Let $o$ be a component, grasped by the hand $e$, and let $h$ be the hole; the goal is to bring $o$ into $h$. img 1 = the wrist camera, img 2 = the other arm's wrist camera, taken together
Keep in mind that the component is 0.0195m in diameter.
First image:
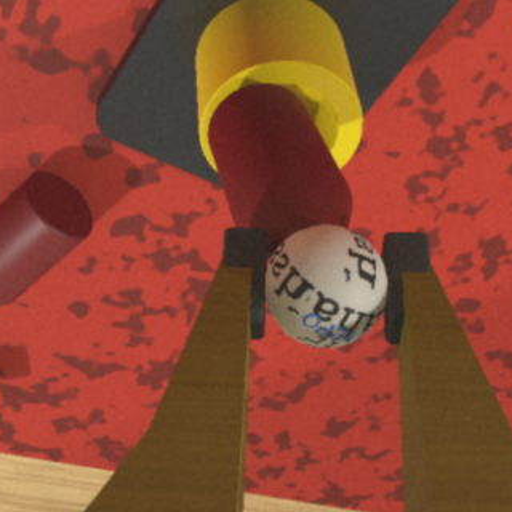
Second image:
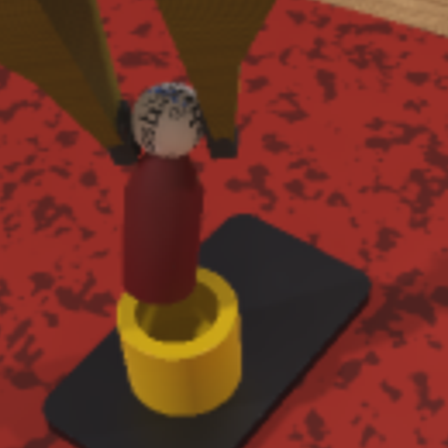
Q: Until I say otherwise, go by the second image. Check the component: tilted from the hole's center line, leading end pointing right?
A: no

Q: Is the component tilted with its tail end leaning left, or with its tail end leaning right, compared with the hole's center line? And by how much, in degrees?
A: right, 9°

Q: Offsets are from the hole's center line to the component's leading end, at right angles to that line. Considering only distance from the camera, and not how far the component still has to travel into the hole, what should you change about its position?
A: Move it closer to the camera

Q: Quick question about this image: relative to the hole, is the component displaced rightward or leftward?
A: It's displaced leftward.

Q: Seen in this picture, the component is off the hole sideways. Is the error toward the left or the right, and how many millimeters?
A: Toward the left, 3.6 mm

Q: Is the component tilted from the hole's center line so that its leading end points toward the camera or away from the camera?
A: toward
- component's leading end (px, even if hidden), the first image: (258, 129)
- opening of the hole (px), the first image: (281, 131)
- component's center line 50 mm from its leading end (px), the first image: (326, 287)
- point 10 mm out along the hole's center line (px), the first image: (286, 163)
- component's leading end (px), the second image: (159, 281)
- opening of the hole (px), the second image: (177, 309)
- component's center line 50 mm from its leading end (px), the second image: (169, 119)
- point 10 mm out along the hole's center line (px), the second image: (173, 284)
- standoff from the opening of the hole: 5.4 mm
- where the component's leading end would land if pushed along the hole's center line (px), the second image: (161, 295)
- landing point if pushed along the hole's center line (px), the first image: (256, 112)

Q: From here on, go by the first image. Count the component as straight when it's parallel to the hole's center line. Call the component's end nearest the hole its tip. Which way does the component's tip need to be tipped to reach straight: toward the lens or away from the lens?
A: Toward the lens, by 8°.

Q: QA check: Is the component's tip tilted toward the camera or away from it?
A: The tip is tilted 8° away from the camera.

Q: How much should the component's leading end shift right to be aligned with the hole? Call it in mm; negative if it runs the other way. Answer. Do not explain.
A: 4.3

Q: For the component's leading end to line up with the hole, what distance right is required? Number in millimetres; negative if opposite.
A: 4.3
